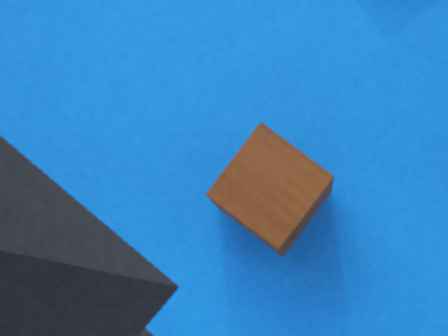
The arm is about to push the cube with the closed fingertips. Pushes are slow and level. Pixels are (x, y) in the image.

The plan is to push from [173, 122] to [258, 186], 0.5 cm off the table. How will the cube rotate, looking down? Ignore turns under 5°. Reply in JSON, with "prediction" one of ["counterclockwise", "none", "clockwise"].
{"prediction": "none"}
